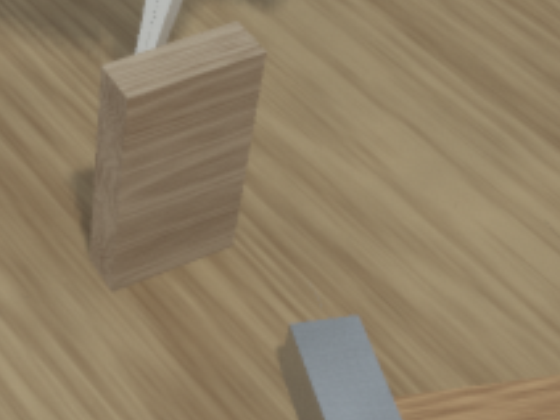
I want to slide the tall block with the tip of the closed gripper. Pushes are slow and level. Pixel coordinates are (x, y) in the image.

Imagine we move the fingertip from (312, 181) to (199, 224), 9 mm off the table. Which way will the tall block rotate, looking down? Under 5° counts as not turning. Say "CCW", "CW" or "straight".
straight
